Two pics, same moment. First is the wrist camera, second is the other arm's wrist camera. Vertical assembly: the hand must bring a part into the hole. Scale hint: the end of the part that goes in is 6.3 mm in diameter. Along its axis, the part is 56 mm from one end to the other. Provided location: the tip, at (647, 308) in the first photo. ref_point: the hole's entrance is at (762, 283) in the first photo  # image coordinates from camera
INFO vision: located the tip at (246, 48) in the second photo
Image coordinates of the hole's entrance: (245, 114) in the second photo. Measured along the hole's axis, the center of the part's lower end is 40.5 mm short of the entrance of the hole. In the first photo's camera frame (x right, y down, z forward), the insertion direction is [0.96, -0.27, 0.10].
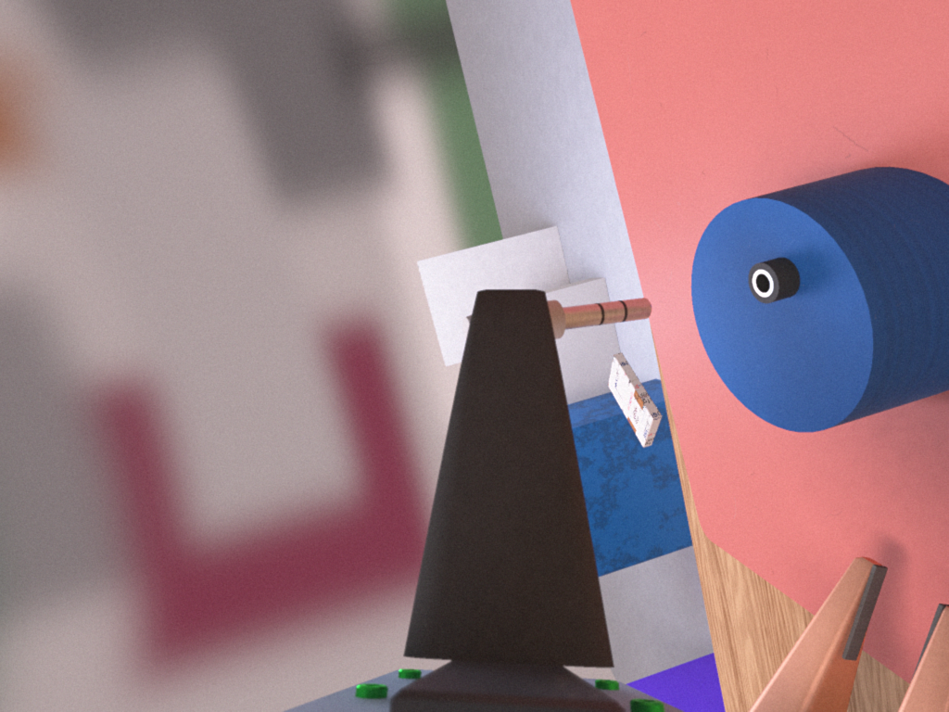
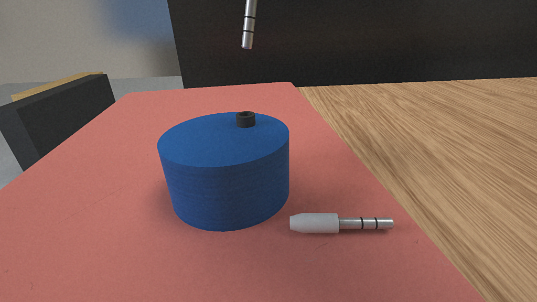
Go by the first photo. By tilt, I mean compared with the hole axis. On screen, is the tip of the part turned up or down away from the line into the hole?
down

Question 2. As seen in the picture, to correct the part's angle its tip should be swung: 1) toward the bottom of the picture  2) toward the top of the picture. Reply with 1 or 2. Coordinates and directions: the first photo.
2

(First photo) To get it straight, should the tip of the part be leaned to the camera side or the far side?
Lean it 12° to the camera side.

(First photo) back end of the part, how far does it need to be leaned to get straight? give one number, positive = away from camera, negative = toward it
+12°

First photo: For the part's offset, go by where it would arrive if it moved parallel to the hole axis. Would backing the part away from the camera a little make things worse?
No
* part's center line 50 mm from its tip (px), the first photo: (488, 327)
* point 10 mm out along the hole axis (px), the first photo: (733, 291)
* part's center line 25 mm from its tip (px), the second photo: (251, 2)
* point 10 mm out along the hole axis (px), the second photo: (244, 99)
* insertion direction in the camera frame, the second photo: [0.04, 0.88, 0.47]
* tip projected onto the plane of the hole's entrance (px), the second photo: (251, 112)
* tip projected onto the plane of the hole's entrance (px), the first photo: (770, 273)
